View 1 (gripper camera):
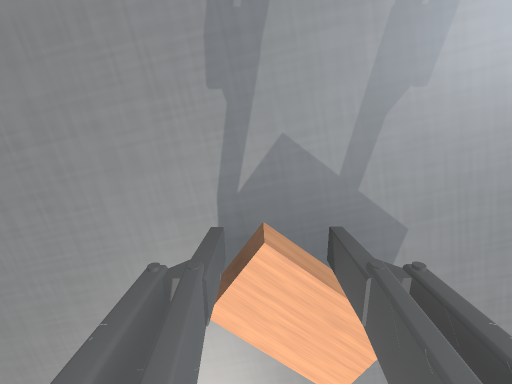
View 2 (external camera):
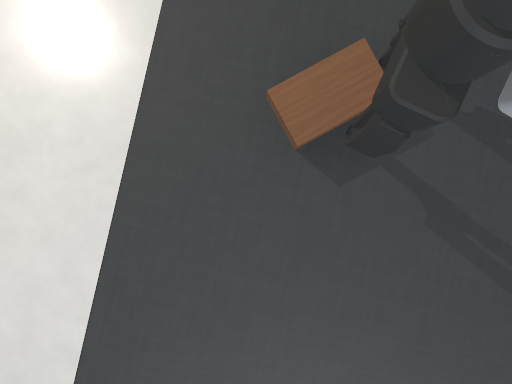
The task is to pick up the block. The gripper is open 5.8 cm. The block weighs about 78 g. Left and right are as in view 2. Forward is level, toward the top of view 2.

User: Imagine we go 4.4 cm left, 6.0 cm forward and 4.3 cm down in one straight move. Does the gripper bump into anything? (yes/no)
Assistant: yes
